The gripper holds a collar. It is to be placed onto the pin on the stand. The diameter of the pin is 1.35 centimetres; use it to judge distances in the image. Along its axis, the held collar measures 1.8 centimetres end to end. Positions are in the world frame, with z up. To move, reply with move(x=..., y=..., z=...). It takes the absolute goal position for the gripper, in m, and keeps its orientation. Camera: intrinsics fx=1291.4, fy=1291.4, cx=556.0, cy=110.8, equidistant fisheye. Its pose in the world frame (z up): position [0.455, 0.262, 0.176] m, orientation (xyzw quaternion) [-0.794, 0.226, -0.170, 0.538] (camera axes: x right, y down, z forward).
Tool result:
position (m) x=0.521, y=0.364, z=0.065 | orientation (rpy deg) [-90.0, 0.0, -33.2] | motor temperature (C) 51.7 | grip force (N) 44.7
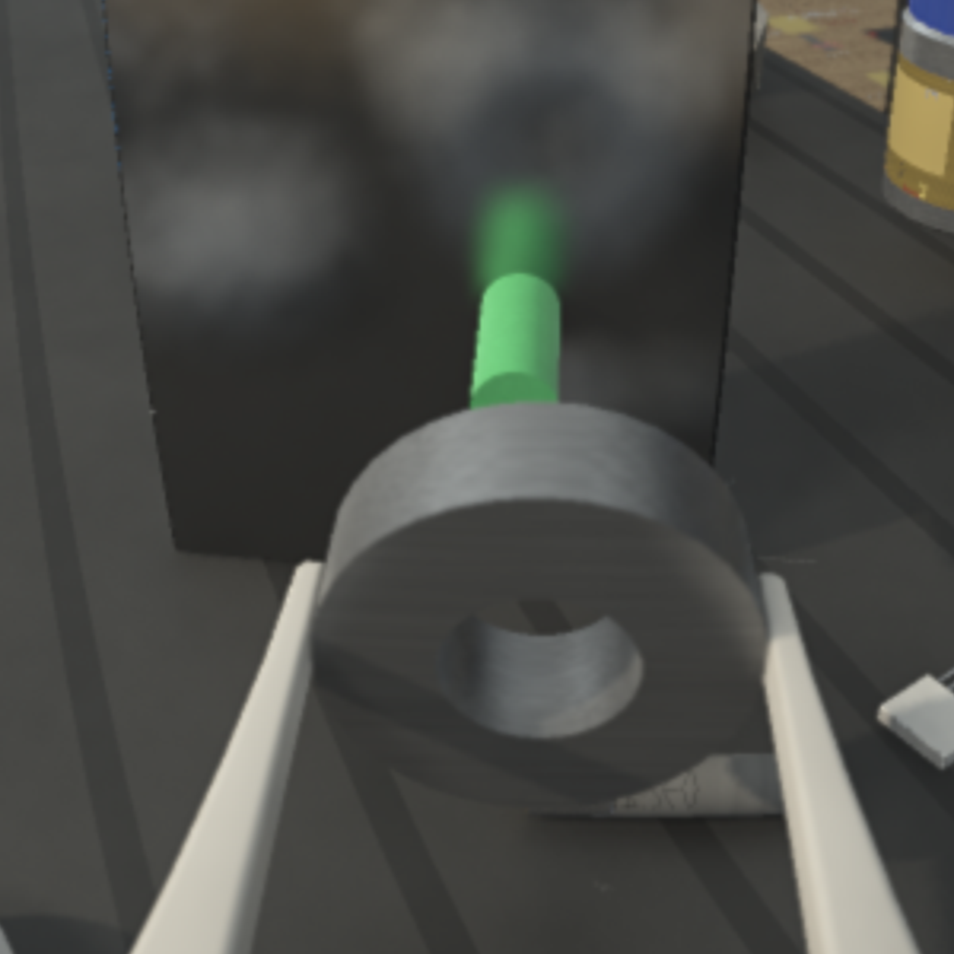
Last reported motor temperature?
51.7 C
